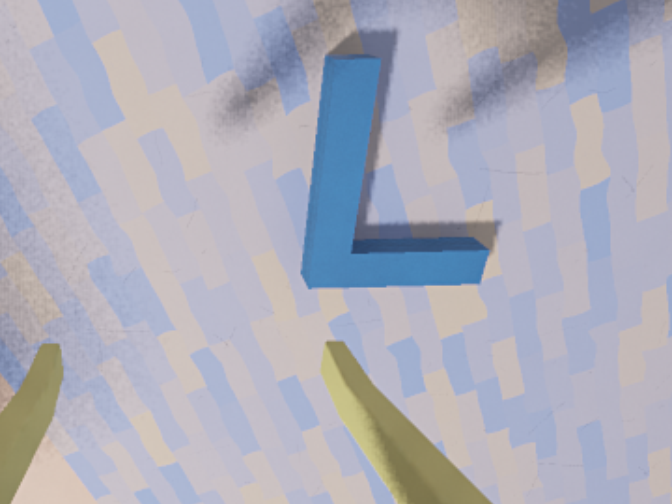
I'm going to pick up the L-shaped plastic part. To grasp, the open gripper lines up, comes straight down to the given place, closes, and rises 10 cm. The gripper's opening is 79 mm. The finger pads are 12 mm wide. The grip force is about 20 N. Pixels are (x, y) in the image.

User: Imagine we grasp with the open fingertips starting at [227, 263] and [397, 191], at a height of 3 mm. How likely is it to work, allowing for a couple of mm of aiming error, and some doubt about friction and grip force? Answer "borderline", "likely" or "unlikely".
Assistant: likely
